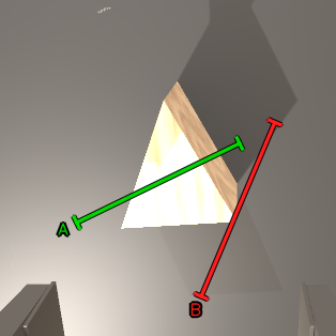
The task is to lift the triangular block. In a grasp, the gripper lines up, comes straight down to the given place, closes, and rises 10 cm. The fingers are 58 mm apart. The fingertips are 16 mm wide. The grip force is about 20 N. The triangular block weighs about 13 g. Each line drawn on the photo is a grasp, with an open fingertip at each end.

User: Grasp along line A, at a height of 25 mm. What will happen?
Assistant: It's held firmly, and lifts cleanly.
